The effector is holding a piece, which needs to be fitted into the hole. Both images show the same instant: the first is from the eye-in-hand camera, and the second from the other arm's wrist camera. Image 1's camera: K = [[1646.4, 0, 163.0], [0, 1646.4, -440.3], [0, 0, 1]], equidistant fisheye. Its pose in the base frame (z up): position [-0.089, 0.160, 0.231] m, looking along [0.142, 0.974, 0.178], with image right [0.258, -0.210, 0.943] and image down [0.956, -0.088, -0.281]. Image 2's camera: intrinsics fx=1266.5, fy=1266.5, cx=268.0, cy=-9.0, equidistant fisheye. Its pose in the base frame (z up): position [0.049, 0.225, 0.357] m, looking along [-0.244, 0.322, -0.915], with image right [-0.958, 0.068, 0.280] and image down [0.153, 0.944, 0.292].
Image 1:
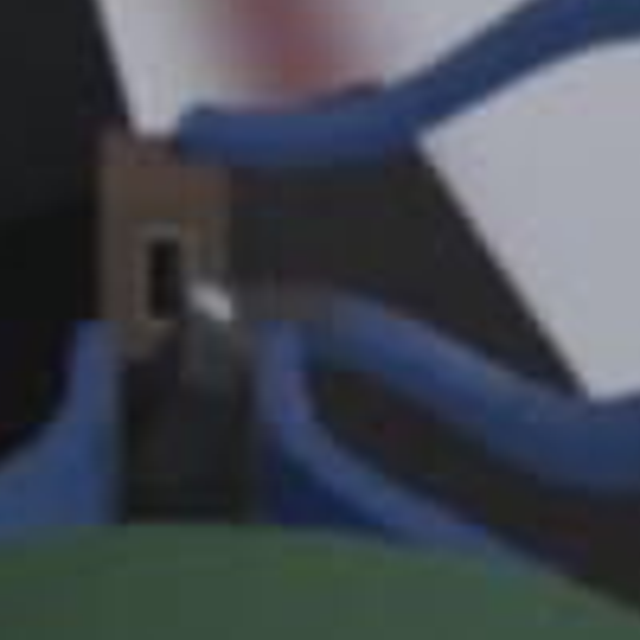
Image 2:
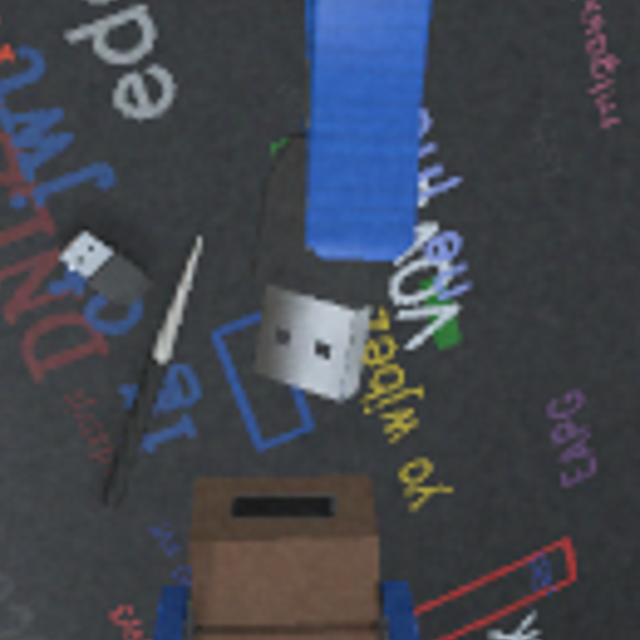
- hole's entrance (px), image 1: (165, 280)
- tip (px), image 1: (185, 333)
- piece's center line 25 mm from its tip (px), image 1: (182, 419)
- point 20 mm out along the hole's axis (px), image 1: (172, 360)
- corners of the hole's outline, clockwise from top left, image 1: (145, 236), (185, 236), (184, 323), (145, 323)
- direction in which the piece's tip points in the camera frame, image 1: [0.03, 0.12, 0.99]
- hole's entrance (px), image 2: (283, 507)
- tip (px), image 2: (304, 382)
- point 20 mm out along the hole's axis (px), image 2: (280, 366)
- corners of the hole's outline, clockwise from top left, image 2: (234, 498), (332, 496), (333, 516), (233, 518)
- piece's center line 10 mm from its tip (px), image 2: (316, 304)
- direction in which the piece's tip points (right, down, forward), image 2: [-0.14, 0.99, 0.09]
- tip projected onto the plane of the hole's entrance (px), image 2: (305, 513)
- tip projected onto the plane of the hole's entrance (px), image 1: (178, 260)
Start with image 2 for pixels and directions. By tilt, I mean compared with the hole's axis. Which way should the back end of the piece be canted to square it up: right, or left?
It should be canted left.
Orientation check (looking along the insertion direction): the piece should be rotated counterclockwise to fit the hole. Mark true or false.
True
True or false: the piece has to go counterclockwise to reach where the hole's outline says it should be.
True.
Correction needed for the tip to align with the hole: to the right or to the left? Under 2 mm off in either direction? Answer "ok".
left
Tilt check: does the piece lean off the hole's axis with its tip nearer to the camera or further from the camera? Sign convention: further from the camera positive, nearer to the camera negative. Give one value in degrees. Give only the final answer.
-3.8
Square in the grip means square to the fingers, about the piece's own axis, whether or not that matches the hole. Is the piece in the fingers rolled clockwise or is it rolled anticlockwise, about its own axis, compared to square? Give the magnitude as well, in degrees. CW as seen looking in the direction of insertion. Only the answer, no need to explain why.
clockwise, 29.6°
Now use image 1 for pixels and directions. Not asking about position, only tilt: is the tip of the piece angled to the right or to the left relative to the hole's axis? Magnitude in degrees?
right, 2.8°
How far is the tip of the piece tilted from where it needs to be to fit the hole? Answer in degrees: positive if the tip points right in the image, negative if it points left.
+2.8°
